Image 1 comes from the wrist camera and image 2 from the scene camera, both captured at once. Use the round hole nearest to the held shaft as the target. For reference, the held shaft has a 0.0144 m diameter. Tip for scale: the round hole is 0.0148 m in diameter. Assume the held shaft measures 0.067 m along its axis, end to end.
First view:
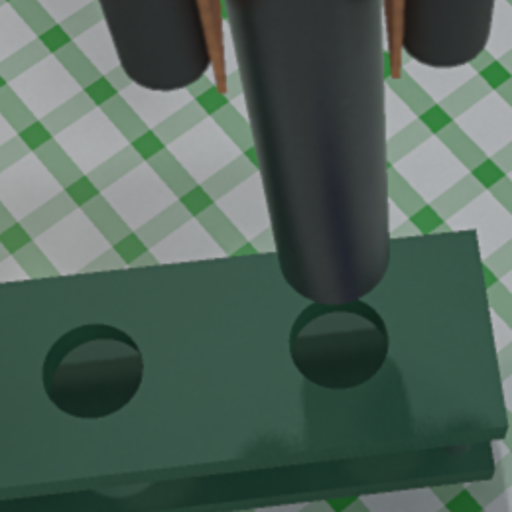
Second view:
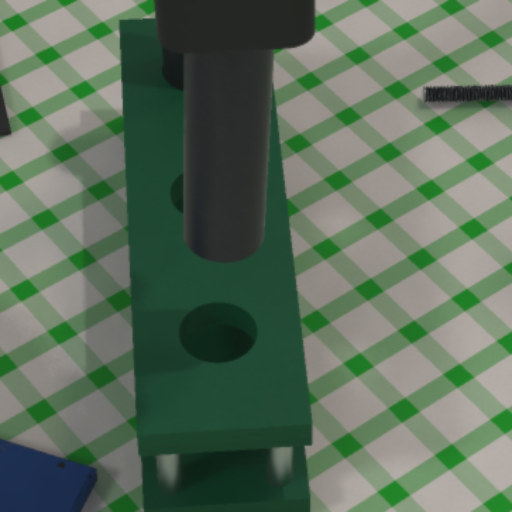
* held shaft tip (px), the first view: (334,253)
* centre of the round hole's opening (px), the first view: (338,341)
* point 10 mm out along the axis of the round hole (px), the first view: (336,316)
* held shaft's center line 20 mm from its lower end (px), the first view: (324,173)
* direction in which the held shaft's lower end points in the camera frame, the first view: [0.01, 0.37, 0.93]
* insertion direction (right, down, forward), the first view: [-0.01, 0.33, 0.94]
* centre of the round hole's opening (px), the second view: (218,332)
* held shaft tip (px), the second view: (223,232)
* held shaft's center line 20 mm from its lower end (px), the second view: (226,150)
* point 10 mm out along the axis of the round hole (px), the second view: (217,297)
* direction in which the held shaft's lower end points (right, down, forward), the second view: [-0.05, 0.65, 0.76]
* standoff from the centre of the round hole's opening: 28 mm
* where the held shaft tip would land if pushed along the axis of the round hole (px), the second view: (226,333)
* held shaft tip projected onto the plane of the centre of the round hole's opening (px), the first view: (340,332)

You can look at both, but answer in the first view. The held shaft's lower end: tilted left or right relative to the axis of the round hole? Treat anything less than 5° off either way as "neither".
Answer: neither

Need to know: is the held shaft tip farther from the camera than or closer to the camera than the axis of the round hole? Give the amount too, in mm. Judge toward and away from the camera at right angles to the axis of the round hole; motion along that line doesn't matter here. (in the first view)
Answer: 2 mm farther

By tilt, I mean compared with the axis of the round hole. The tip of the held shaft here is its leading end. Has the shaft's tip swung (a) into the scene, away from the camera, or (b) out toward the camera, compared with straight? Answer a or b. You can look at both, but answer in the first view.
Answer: b

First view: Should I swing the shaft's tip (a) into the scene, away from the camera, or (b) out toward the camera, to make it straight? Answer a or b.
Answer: a
